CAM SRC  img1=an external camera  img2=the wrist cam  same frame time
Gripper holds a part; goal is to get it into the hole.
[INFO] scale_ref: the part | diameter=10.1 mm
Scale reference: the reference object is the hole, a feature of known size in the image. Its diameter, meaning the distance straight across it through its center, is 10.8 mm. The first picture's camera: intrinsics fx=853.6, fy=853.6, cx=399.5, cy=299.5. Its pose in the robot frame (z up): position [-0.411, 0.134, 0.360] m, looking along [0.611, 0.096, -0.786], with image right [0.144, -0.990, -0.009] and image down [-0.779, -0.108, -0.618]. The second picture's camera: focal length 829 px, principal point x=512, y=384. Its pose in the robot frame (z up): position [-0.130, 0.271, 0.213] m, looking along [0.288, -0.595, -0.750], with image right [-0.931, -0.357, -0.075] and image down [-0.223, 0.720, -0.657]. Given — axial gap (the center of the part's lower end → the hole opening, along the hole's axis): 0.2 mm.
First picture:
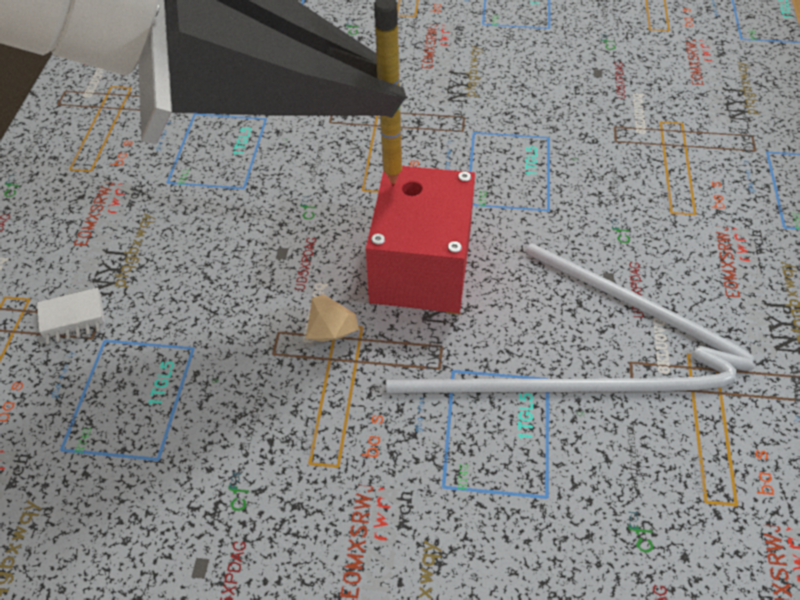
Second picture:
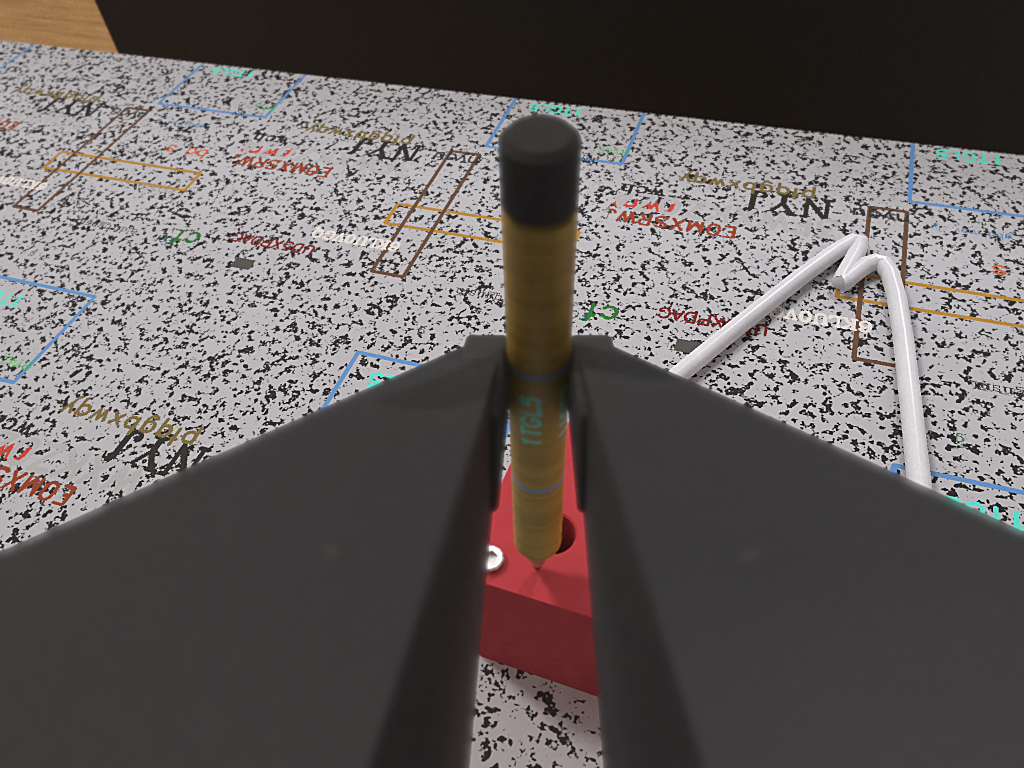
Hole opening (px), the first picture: x=411, y=188
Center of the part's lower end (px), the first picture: x=393, y=186
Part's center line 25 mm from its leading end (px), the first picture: x=391, y=152
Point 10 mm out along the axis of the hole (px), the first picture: x=411, y=174
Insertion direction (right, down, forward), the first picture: [0.01, 0.62, 0.79]
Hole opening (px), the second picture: x=552, y=532
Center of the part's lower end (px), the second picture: x=537, y=568
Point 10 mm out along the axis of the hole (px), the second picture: x=551, y=509
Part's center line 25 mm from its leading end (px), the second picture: x=537, y=510
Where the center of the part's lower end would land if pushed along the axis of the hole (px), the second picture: x=537, y=568
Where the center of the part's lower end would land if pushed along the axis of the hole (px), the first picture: x=393, y=186

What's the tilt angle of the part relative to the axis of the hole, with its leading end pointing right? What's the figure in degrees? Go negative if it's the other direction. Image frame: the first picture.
1

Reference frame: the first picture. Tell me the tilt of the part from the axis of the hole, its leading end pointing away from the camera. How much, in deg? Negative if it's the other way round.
3

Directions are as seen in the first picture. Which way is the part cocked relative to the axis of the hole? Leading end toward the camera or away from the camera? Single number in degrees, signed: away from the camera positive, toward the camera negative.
3

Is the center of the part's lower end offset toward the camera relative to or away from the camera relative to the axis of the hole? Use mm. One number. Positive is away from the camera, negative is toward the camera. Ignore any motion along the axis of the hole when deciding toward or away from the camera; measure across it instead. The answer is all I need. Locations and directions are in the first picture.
1.7

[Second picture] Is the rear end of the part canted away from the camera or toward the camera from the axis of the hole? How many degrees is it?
2° toward
